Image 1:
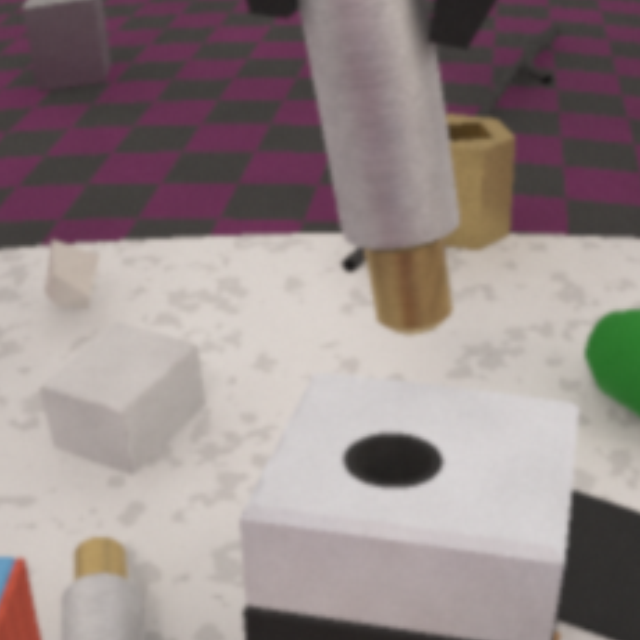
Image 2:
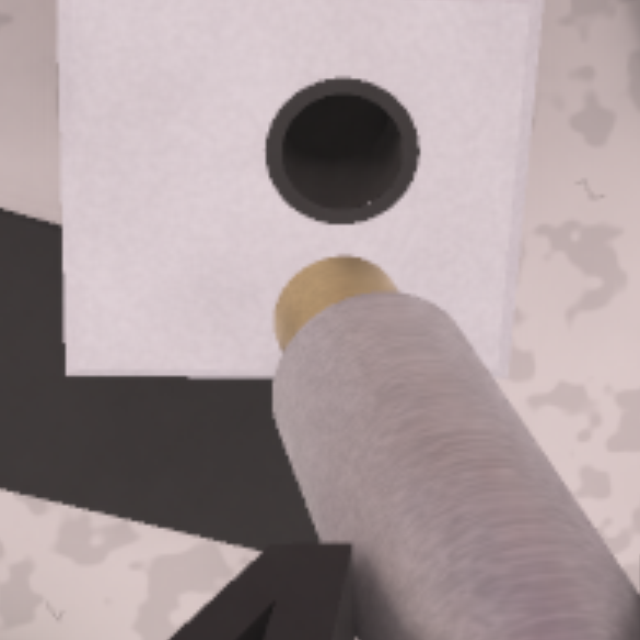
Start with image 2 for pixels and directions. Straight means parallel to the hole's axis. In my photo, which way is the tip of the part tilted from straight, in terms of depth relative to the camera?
Toward the camera
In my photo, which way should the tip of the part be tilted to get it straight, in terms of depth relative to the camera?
Away from the camera
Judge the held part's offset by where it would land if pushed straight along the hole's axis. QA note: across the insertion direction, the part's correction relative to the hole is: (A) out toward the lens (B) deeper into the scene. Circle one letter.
A
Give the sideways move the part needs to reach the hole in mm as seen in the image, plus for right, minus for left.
+3 mm
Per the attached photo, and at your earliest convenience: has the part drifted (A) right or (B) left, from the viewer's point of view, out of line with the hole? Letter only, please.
B
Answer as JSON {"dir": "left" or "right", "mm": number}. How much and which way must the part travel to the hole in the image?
{"dir": "right", "mm": 3}
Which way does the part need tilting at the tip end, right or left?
Right
